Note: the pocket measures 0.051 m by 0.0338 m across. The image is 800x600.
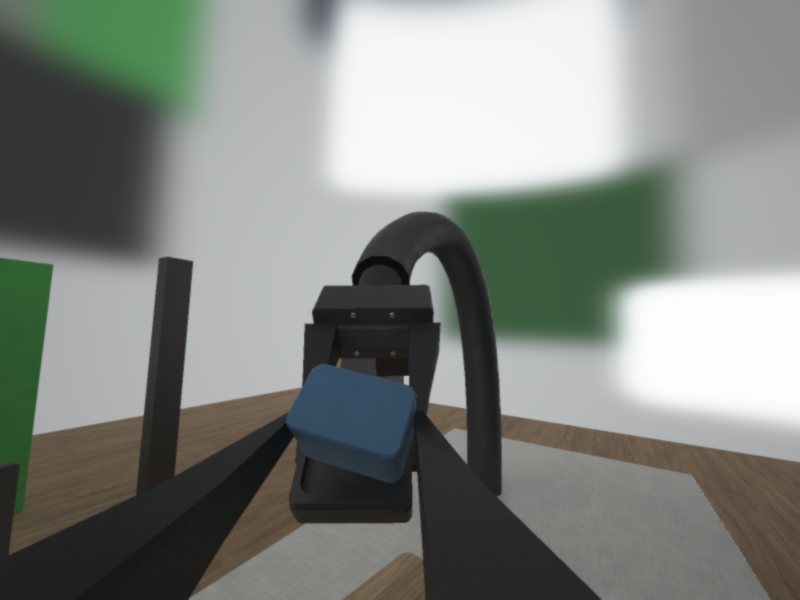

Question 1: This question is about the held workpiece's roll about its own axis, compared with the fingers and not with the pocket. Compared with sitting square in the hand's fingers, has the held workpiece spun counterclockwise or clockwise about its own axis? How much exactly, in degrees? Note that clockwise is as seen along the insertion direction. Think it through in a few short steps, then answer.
Across its leading end, its midline runs from (316, 424) to (407, 450)
Square in the fingers, that would run from (312, 437) to (408, 436)
So it's rolled about 16° clockwise
Answer: 16° clockwise
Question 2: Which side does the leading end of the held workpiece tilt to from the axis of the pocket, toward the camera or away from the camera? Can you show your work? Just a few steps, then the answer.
If it were straight, the held workpiece would be seen about 29° from end-on
It's seen about 22° from end-on
Its back end leans 29 - 22 = 7° toward the camera, so its leading end points away from the camera
Answer: Away
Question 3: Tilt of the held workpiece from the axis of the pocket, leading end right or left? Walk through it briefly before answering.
Leading end at (360, 436)
30 mm back along its center line: (353, 409)
If it were straight, that would be at (354, 400)
The difference has a component of 2.5 px left
At about 2.42 px/mm, that's 2.5 / 2.42 = 1.0 mm
Its back end leans asin(1.0 / 30) = 2° that way, so its leading end points right
Answer: Right
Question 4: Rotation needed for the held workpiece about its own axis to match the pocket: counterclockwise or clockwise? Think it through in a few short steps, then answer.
Across its leading end, its midline runs from (316, 424) to (407, 450)
Matched to the pocket, that would run from (312, 437) to (408, 436)
So it's rolled about 16° clockwise
Answer: Counterclockwise
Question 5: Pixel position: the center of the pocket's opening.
(353, 459)
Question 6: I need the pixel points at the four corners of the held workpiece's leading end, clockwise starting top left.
(329, 397), (414, 421), (398, 484), (302, 453)
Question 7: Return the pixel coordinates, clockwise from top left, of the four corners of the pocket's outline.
(311, 429), (401, 429), (401, 493), (297, 494)
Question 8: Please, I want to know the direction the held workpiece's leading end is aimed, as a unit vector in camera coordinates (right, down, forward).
[0.01, 0.69, 0.73]
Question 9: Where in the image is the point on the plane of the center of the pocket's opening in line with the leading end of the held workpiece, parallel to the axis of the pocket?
(364, 459)
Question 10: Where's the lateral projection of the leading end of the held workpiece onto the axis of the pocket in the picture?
(348, 437)
